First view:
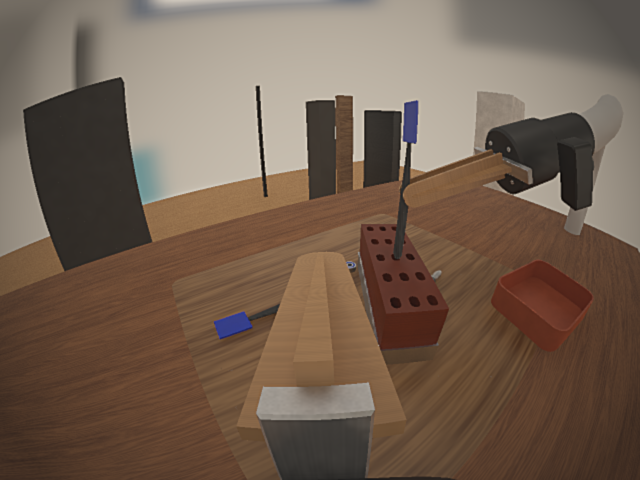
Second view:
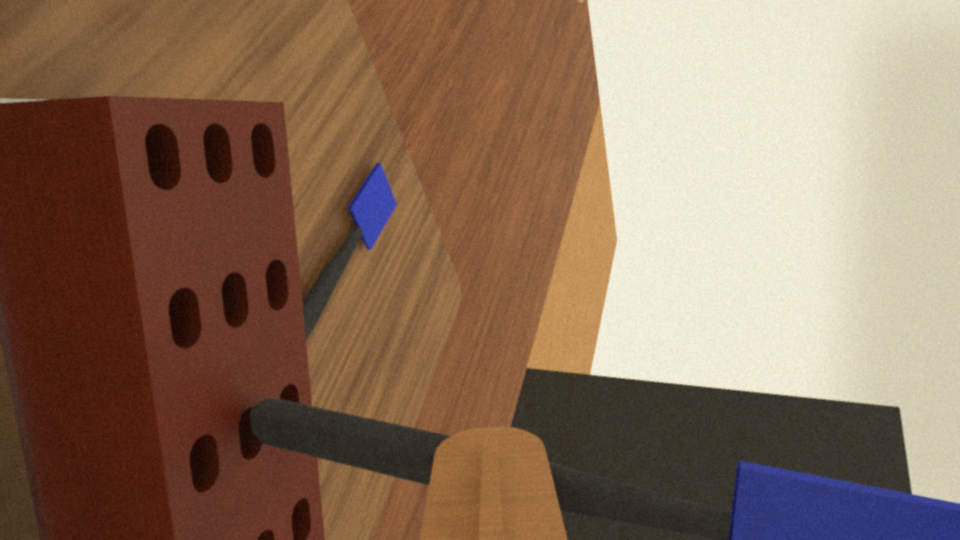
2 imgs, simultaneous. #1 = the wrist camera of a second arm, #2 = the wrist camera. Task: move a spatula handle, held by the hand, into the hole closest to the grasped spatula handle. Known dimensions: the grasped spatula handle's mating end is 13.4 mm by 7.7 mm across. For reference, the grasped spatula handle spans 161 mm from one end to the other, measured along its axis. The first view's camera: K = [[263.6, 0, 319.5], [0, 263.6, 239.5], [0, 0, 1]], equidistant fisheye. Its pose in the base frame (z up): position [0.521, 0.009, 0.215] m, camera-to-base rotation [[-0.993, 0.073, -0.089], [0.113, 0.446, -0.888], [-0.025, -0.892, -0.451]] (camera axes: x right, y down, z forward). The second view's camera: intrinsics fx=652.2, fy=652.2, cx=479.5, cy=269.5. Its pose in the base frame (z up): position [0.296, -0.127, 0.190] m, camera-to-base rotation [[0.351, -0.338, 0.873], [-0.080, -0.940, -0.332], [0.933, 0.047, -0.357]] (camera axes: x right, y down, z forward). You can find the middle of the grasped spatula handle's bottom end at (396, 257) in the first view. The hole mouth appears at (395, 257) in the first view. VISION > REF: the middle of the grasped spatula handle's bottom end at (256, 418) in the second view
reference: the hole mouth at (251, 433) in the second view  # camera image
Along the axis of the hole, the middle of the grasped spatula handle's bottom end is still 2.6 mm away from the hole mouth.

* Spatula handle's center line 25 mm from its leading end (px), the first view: (399, 236)
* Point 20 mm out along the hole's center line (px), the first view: (397, 241)
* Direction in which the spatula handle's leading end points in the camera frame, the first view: [-0.01, 0.91, 0.41]
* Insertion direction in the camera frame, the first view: [0.03, 0.89, 0.45]
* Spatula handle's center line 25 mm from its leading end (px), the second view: (333, 436)
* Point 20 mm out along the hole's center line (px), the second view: (312, 443)
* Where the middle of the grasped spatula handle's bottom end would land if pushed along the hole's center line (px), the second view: (249, 417)
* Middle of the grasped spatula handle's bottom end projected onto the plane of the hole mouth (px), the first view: (396, 259)

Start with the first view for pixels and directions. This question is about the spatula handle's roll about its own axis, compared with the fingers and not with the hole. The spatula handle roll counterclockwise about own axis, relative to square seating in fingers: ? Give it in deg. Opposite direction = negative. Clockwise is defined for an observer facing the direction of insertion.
4

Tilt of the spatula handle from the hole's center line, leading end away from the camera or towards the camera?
Towards

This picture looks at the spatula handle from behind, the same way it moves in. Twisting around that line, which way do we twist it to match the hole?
Clockwise.

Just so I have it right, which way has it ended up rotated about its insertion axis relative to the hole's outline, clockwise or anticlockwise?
Anticlockwise

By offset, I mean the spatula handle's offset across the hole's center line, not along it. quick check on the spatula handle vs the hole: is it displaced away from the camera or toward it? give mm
toward the camera, 4.6 mm

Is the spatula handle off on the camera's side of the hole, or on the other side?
the camera's side
